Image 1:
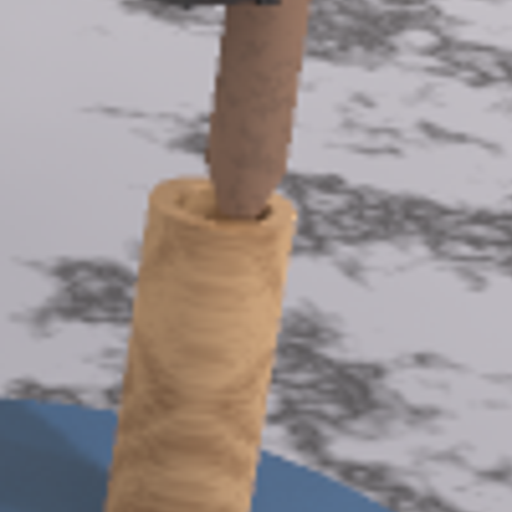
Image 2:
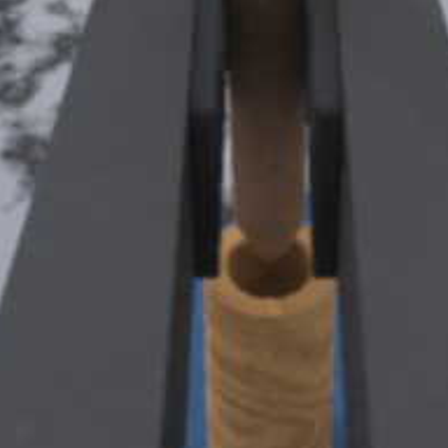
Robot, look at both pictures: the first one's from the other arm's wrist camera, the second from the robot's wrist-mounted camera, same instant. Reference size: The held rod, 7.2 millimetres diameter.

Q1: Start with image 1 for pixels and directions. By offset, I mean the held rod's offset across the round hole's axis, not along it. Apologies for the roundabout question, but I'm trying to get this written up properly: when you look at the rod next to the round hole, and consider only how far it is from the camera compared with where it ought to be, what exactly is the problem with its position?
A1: It's too close to the camera

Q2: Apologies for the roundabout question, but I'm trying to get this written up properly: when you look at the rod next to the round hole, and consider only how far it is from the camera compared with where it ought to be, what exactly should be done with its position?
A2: Move it farther from the camera

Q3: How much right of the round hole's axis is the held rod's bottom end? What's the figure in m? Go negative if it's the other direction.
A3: 0.0015

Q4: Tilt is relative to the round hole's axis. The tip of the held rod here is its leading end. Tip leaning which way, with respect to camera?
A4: Toward the camera.

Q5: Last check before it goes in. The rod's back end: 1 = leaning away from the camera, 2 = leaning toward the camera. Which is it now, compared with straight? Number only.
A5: 1
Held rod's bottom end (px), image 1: [239, 211]
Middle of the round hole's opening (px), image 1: [223, 204]
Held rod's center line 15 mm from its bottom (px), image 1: [262, 47]
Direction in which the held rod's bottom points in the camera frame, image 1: [-0.14, 0.92, 0.35]
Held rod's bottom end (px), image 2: [270, 246]
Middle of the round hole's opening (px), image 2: [269, 264]
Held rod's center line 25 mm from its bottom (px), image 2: [266, 42]
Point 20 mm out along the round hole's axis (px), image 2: [270, 98]
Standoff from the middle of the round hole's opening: 0.0002 m
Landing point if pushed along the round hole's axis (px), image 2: [270, 247]
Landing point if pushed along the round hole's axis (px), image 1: [238, 213]

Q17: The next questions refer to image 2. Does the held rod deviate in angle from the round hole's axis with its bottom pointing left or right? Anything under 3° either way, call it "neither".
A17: neither

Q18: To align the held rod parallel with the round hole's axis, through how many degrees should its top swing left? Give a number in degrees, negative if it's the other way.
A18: -1
